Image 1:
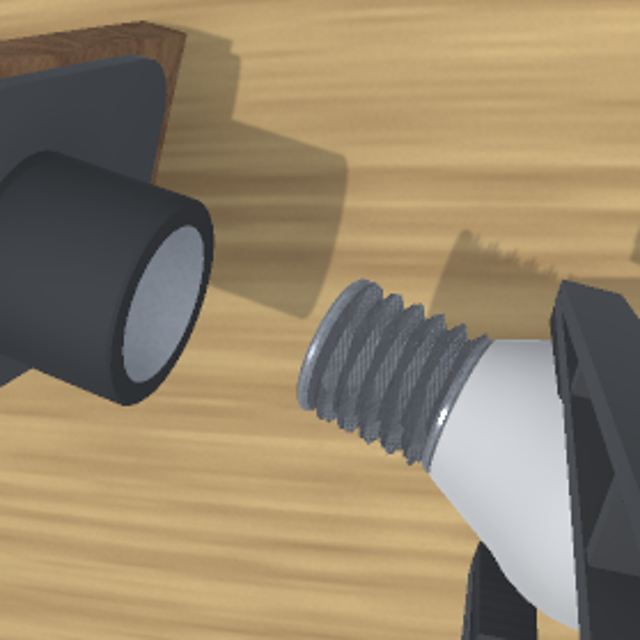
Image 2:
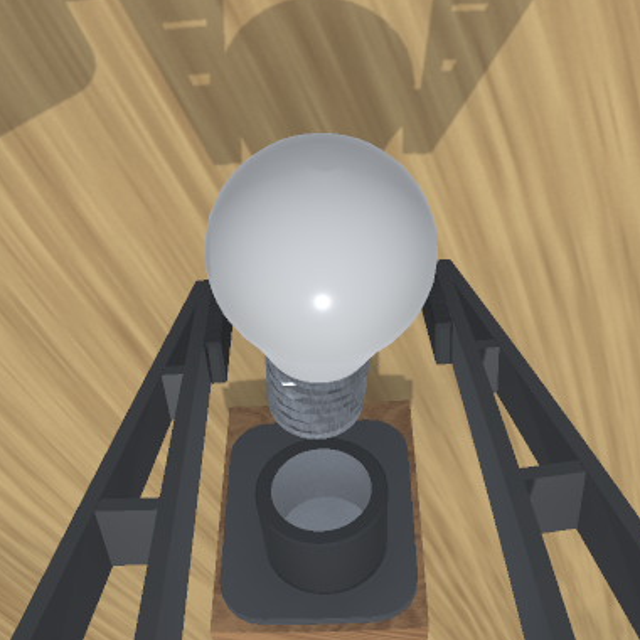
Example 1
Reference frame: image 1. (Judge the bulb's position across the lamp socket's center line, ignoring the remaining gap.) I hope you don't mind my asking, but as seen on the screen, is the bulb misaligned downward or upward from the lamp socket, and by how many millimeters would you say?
Upward, 2.5 mm
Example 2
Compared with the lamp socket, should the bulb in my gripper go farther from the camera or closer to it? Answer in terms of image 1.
It should go closer to the camera.
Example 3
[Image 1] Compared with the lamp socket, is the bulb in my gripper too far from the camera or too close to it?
It's too far from the camera.
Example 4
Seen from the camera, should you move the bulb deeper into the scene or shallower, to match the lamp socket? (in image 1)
Shallower
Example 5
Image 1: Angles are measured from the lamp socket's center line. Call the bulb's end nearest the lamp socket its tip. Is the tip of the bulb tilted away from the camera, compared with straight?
Yes
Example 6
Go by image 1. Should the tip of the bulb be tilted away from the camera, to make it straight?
No
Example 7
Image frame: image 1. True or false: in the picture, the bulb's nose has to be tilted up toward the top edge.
False
